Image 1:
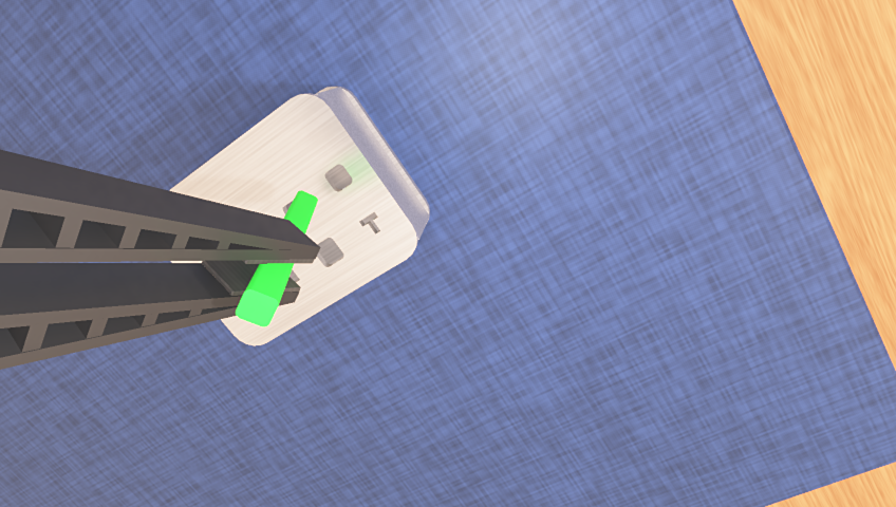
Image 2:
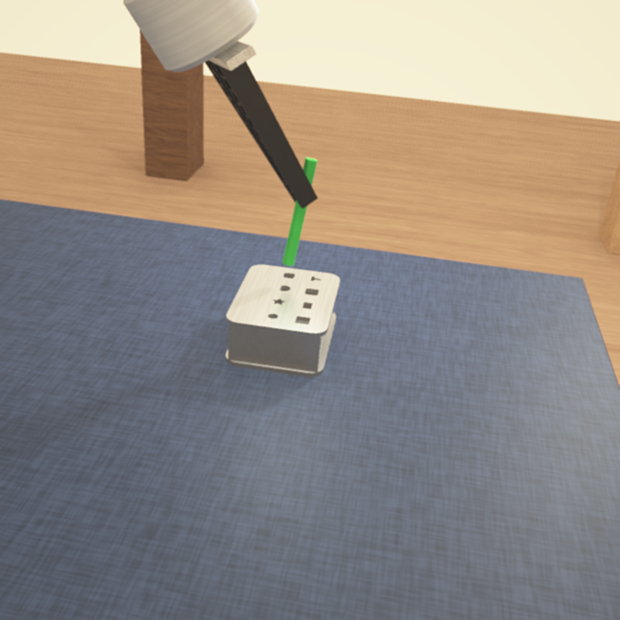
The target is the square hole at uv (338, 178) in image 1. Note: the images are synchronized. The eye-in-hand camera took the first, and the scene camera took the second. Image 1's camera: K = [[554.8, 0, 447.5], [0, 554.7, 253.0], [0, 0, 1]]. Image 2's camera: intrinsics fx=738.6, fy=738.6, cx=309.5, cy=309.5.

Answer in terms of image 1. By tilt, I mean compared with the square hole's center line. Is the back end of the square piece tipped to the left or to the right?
right
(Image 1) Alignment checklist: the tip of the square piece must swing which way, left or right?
right
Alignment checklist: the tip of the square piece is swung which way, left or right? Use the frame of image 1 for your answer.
left
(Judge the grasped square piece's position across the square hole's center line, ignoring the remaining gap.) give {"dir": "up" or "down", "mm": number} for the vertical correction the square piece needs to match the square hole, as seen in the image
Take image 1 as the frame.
{"dir": "up", "mm": 5.6}
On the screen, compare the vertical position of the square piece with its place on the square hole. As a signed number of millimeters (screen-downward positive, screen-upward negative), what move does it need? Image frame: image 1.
-5.6 mm
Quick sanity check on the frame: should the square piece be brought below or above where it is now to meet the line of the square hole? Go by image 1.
Above
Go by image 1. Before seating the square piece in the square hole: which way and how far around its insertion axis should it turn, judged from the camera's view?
clockwise 28°
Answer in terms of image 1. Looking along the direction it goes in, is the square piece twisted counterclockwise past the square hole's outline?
Yes.
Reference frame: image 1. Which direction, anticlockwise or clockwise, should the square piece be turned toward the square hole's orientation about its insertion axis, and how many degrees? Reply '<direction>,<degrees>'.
clockwise,28
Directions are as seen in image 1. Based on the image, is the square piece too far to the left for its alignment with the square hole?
Yes
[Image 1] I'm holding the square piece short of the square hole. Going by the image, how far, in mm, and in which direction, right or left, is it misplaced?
8.3 mm, left
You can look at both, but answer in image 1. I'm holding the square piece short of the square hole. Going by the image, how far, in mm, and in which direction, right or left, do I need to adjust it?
8.3 mm, right
